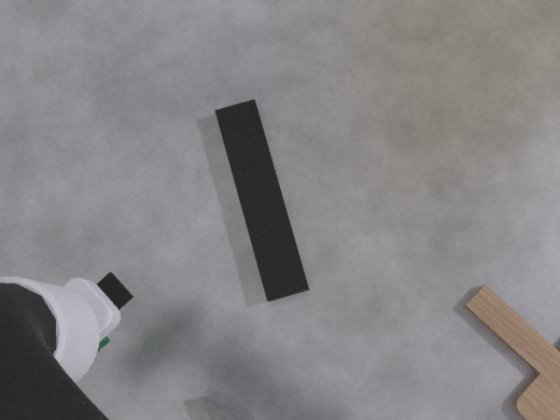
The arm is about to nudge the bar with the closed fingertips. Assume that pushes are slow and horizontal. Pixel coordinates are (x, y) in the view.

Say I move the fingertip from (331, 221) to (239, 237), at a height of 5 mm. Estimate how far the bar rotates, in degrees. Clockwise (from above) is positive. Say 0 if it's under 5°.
35
